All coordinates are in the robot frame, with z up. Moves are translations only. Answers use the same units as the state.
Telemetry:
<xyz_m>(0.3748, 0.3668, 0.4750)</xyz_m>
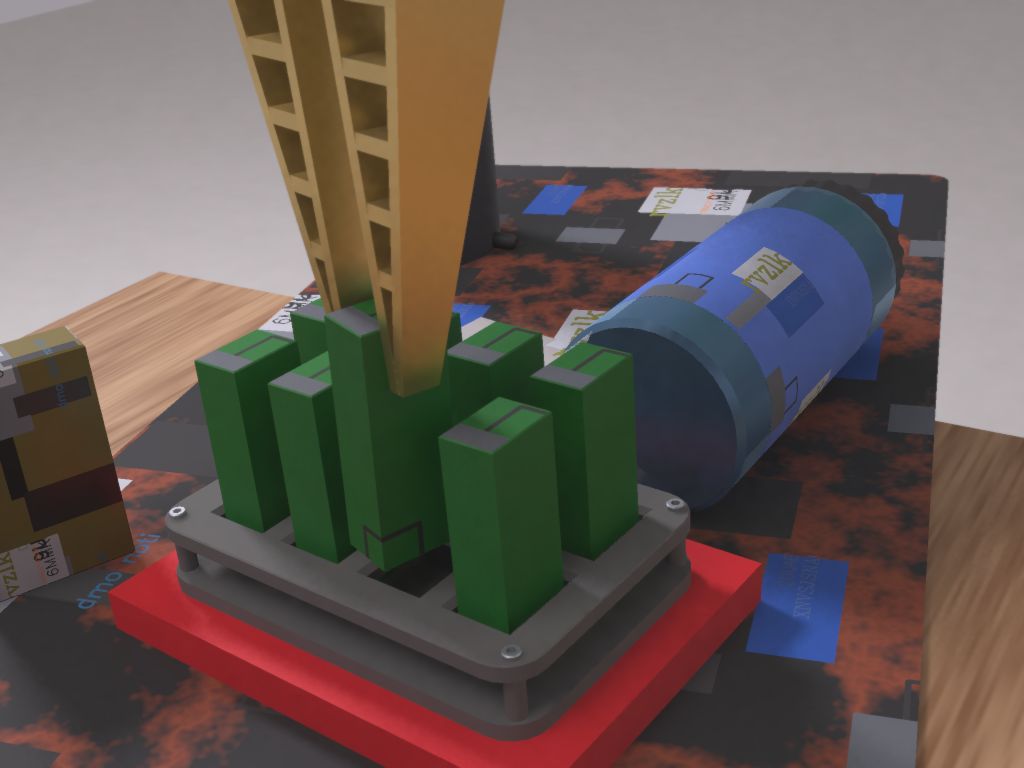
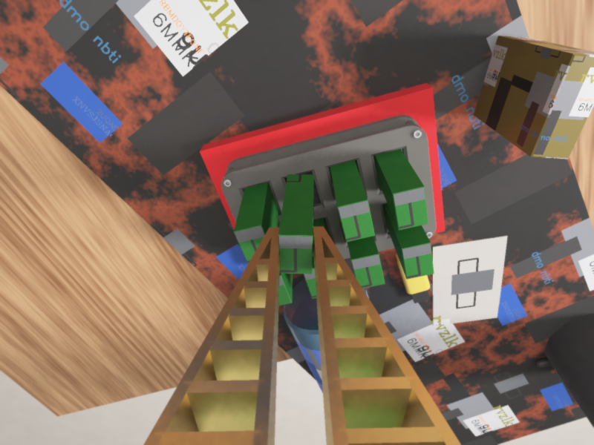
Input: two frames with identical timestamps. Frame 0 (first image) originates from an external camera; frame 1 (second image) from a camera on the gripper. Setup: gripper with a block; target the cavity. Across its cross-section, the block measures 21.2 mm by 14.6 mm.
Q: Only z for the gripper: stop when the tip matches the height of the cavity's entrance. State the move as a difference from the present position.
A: (0.0000, 0.0000, -0.0078)

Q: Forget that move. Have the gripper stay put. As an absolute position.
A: (0.3748, 0.3668, 0.4750)
